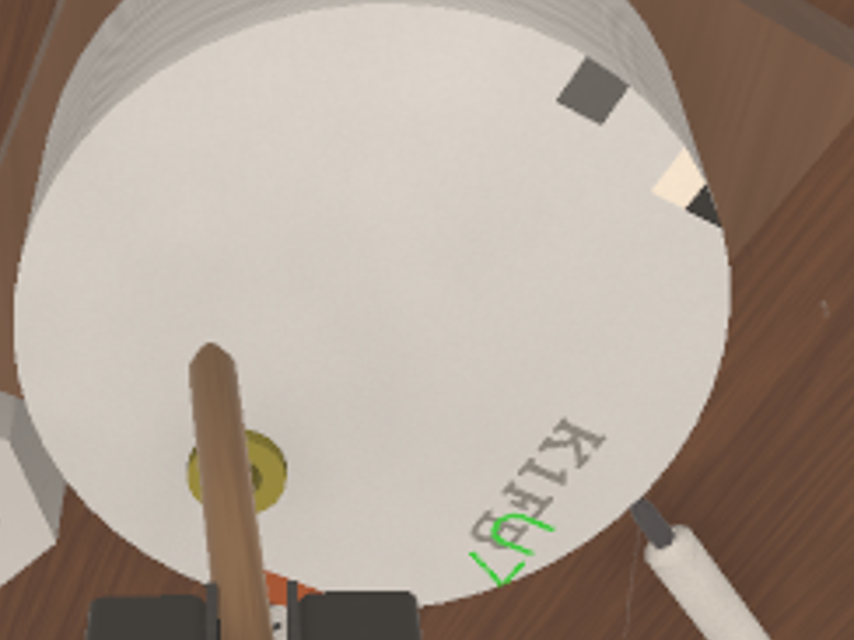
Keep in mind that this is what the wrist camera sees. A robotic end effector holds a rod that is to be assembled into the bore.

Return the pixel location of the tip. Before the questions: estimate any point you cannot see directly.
[210, 352]
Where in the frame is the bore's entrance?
[236, 479]
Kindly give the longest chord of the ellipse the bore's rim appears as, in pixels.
51
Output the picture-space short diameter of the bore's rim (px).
39
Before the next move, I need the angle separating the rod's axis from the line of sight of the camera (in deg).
37
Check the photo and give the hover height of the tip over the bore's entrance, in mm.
4
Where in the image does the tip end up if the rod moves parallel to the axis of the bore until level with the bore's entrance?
[211, 335]
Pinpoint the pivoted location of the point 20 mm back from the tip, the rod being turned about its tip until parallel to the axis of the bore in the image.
[202, 455]
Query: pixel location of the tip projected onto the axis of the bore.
[235, 496]
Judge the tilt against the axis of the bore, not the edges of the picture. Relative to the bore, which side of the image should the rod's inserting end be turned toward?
Right
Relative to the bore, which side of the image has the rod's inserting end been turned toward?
Left
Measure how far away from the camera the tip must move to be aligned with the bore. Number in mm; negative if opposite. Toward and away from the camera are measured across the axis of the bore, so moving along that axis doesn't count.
23
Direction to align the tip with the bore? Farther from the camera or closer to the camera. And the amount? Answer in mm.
23 mm farther
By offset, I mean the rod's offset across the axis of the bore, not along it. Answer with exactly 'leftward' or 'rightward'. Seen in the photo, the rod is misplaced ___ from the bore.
leftward
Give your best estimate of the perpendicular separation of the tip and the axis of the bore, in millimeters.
23
